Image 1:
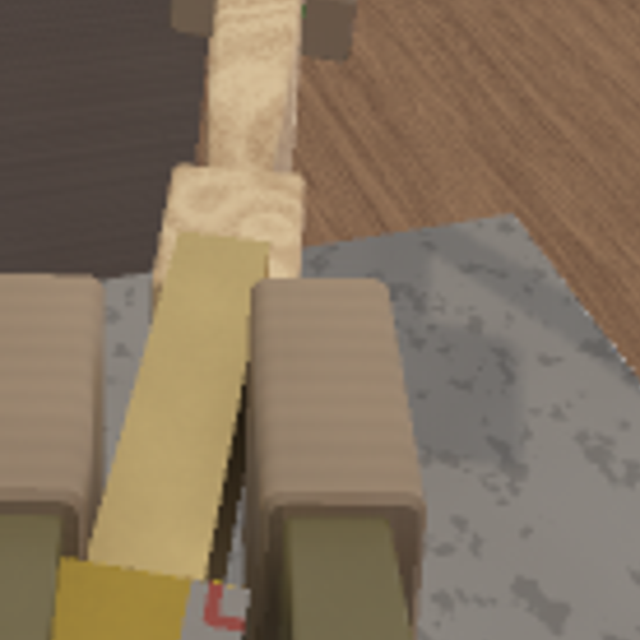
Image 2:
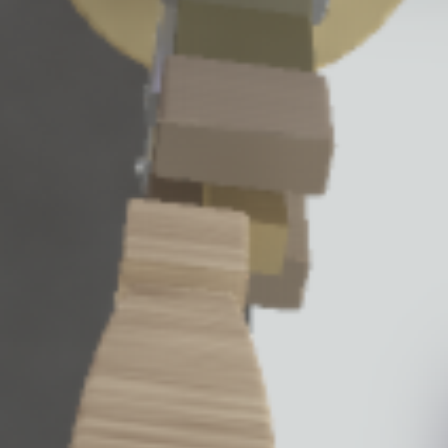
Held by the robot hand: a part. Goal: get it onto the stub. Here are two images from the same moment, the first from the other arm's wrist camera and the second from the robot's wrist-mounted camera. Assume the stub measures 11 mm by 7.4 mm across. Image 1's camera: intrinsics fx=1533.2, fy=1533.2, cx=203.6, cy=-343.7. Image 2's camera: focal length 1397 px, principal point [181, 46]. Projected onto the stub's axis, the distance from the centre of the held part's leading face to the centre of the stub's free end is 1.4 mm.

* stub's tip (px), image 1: [222, 292]
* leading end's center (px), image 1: [221, 364]
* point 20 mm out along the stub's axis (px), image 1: [256, 147]
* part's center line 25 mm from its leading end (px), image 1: [243, 180]
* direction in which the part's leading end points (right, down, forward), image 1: [-0.10, 0.29, -0.95]
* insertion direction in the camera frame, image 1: [-0.17, 0.29, -0.94]
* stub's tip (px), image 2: [245, 246]
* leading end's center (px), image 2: [182, 244]
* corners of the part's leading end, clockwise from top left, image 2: [129, 197], [247, 210], [235, 290], [120, 276]
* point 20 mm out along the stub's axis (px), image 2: [249, 318]
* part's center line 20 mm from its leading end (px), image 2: [178, 326]
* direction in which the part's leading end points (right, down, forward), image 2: [0.03, -0.37, 0.93]
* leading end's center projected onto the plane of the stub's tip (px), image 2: [183, 239]
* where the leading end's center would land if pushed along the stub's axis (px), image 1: [218, 377]
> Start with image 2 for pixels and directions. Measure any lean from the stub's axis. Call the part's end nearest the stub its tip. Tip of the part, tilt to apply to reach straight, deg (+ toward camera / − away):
-4.1°
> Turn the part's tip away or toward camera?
away
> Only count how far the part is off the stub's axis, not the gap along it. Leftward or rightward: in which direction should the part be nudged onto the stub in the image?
Rightward
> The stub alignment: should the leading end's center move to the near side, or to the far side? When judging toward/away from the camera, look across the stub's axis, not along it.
far side
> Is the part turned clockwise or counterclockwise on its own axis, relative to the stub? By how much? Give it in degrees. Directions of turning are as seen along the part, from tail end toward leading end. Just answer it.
0.6 degrees counterclockwise
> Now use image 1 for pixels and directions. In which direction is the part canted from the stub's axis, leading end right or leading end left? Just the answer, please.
right
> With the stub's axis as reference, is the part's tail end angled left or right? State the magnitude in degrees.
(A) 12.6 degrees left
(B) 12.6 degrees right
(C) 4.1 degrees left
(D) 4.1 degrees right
C
